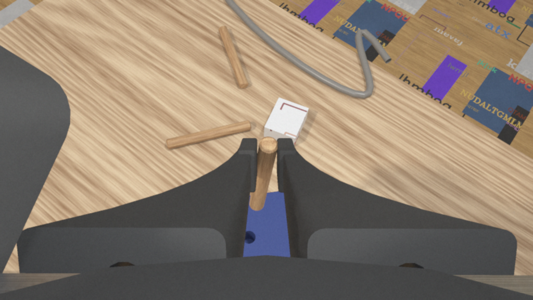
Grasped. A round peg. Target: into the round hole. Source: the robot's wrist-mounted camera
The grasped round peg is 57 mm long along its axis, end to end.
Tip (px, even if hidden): (256, 204)
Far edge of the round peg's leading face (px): (256, 198)
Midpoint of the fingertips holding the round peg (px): (267, 156)
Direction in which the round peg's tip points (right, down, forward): [-0.10, 0.48, 0.87]
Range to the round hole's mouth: 26.3 cm
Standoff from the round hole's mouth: 49.4 mm
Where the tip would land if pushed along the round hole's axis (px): (254, 238)
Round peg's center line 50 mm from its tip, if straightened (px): (259, 152)
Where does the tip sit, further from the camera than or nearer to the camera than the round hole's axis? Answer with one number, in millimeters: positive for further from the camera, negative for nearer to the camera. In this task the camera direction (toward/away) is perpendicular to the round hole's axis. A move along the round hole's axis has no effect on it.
-0.7
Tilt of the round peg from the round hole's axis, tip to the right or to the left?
Left
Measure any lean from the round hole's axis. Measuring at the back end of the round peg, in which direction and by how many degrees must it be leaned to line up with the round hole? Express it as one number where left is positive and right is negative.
+3.1°
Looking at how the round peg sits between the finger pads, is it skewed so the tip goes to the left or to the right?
Left
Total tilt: 3.1°
